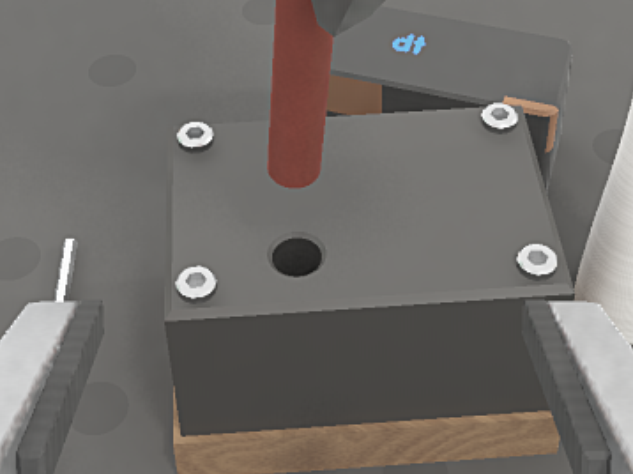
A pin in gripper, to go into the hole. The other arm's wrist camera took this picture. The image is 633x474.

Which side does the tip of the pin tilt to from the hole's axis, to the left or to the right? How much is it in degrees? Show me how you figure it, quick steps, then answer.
Tip at (293, 171)
30 mm back along its center line: (303, 37)
If it were straight, that would be at (288, 24)
The difference has a component of 15.0 px to the right
At about 7.04 px/mm, that's 15.0 / 7.04 = 2.1 mm
Its back end leans asin(2.1 / 30) = 4° that way, so its tip points to the left
=> 4 deg left
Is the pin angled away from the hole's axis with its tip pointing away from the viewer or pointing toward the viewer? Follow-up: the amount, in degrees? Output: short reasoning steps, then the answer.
If it were straight, the pin would be seen about 44° from end-on
It's seen about 39° from end-on
Its back end leans 44 - 39 = 5° toward the viewer, so its tip points away from the viewer
=> 5 deg away
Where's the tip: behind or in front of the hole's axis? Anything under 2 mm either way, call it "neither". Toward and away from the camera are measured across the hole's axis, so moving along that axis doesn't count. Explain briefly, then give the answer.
Tip at (293, 171), hole at (296, 254)
Gap along the axis ≈ 24.0 mm
Pushed straight in, it lands at (297, 269)
Its miss has a component of 15.6 px toward the viewer
Scale that way ≈ 4.56 px/mm
Offset = 15.6 / 4.56 = 3.4 mm
=> In front
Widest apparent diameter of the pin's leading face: 41 px
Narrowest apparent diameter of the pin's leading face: 32 px
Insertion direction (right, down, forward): [0.02, 0.76, 0.65]
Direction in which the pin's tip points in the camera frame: [-0.05, 0.70, 0.71]
